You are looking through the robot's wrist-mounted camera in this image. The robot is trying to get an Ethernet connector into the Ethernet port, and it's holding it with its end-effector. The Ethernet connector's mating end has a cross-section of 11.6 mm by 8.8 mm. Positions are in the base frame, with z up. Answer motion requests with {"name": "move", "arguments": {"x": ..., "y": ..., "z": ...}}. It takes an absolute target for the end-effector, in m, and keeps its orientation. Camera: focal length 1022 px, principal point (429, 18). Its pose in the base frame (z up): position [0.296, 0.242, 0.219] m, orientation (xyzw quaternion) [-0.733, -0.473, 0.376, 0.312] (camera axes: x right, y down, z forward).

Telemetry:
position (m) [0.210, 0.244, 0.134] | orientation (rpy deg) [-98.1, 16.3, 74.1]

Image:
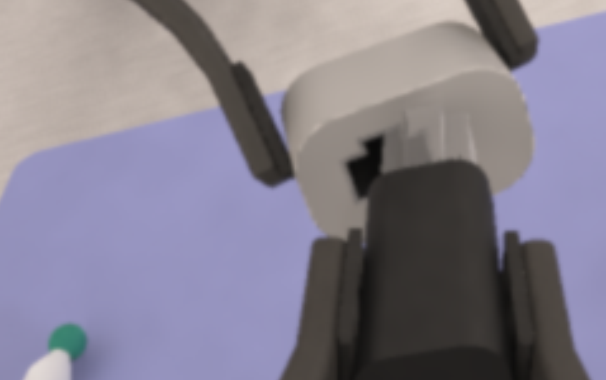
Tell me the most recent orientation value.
[-98.1, 16.3, 74.1]

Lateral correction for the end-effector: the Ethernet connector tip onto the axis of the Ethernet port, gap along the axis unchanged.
{"name": "move", "arguments": {"x": 0.210, "y": 0.237, "z": 0.130}}
